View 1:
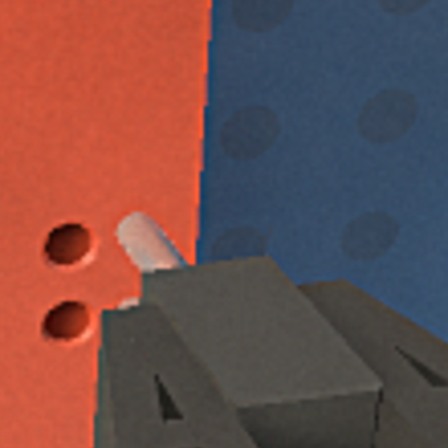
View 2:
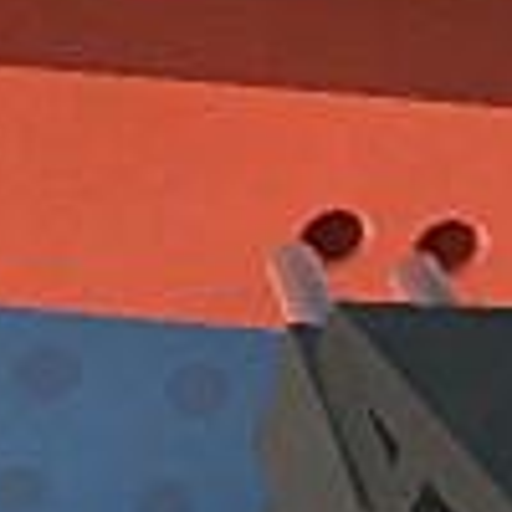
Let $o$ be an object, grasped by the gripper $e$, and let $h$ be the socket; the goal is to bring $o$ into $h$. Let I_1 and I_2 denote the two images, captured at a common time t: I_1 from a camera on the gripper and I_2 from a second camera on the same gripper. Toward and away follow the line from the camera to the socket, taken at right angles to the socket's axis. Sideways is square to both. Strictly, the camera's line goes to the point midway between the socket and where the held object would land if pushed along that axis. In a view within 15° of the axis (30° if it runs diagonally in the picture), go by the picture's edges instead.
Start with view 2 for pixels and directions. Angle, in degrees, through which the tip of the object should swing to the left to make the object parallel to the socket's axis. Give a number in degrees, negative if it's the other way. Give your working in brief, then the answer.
Tip at (353, 267)
10 mm back along its center line: (392, 351)
If it were straight, that would be at (392, 351)
The difference has a component of 0.0 px to the left
At about 17.42 px/mm, that's 0.0 / 17.42 = 0.0 mm
Its tail end leans asin(0.0 / 10) = 0° that way
=> 0
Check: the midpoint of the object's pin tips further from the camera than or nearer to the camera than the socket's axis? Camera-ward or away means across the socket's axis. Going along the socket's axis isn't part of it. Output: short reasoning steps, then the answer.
View 2: tip at (353, 267), socket at (392, 244)
View 1: tip at (134, 272), socket at (69, 286)
Let g be the gap along the axis, d the offset away from view 2's camera, and s the offset to the right in view 2
s ≈ -2.9 mm
In view 2 it looks 0.4 mm out along the axis: 0.57 g + 0.82 d + 0.01 s = 0.4
In view 1 it looks 5.0 mm across the axis (right is positive): -0.99 d + 0.17 s = 5.0
Solving: g = 8.7 mm, d = -5.5 mm
=> nearer
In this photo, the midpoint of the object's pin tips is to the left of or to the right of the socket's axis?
left
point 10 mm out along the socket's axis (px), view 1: (102, 340)
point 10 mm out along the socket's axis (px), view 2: (430, 321)
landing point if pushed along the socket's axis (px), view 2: (323, 202)
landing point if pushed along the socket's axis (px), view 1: (102, 227)
